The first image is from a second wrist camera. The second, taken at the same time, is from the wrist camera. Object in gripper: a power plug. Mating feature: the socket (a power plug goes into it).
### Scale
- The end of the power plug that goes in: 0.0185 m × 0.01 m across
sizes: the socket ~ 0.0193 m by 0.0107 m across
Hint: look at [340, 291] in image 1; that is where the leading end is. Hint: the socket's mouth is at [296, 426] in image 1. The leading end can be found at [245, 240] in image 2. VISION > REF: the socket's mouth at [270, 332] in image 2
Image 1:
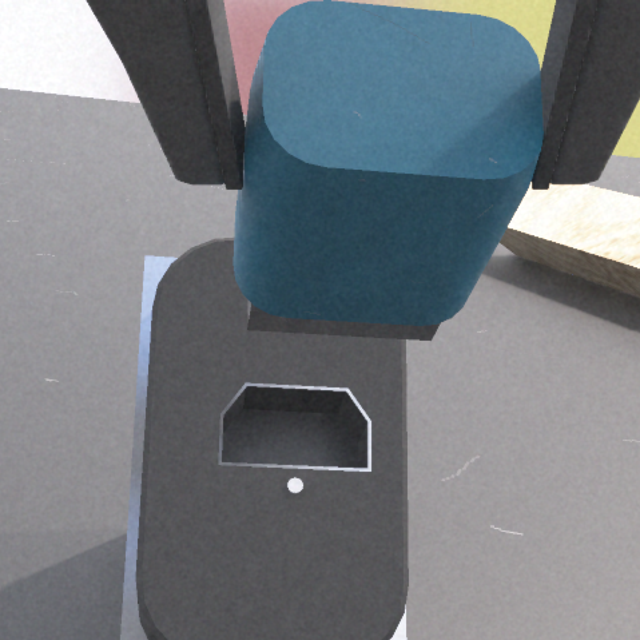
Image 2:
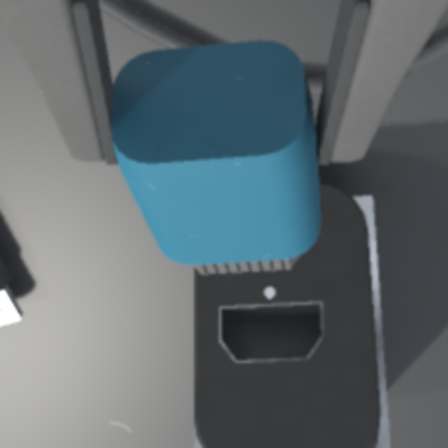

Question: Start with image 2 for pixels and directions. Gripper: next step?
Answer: It's lined up and straight, so guide it straight in.
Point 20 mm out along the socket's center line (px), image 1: [313, 374]
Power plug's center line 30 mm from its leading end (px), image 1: [389, 137]
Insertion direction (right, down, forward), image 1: [-0.15, 0.33, 0.93]
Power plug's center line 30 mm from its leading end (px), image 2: [216, 134]
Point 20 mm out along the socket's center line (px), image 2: [261, 296]
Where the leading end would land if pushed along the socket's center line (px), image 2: [270, 333]
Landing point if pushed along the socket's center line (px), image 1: [297, 425]
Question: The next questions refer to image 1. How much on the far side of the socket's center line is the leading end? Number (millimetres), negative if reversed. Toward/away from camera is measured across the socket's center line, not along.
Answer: 0.2
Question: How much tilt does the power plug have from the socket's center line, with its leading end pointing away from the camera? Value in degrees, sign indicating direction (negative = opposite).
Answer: 0
